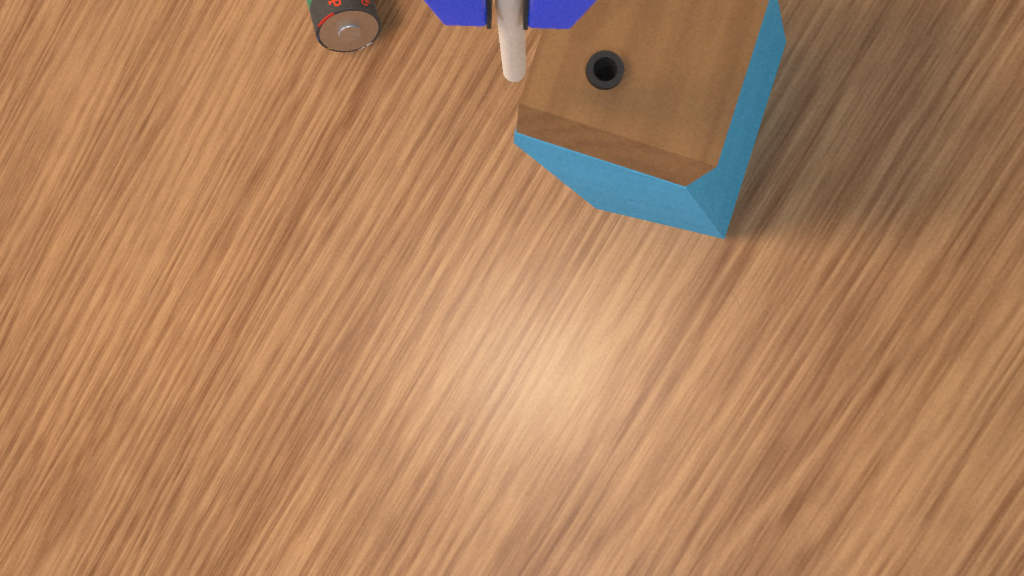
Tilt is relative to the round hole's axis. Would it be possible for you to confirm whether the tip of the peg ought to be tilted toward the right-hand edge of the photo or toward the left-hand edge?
It ought to be tilted toward the left-hand edge.
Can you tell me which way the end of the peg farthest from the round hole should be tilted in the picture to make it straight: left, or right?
Right
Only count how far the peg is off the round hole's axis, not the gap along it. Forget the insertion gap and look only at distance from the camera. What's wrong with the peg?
Too close to the camera.
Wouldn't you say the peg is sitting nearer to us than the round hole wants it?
Yes
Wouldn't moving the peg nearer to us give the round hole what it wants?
No
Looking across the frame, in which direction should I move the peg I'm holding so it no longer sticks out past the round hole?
To the right.
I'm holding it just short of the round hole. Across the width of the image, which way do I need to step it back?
To the right.
